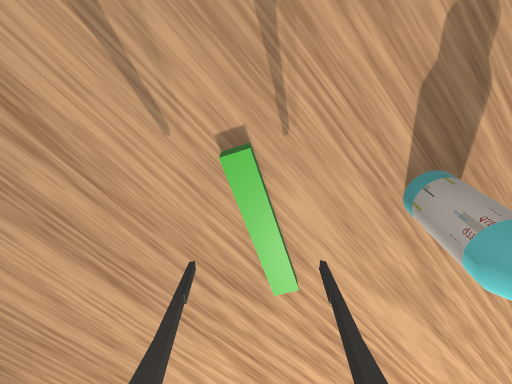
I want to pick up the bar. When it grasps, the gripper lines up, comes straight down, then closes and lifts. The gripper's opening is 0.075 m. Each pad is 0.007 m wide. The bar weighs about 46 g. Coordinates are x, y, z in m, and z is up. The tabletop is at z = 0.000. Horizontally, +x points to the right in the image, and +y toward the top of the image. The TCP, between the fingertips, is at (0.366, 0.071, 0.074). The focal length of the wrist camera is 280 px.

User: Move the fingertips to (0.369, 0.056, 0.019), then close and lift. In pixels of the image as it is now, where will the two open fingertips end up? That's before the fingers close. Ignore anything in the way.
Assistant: (214, 233) and (308, 233)

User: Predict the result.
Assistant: The fingers miss it, and close on air.

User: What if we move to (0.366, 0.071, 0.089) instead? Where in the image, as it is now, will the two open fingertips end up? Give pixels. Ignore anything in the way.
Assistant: (190, 282) and (324, 282)

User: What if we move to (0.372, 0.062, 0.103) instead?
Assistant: (197, 314) and (340, 314)

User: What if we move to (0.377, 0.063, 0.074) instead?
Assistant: (214, 274) and (336, 274)

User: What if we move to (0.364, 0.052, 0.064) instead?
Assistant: (198, 277) and (310, 276)

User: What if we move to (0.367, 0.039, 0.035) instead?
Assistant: (210, 264) and (306, 263)
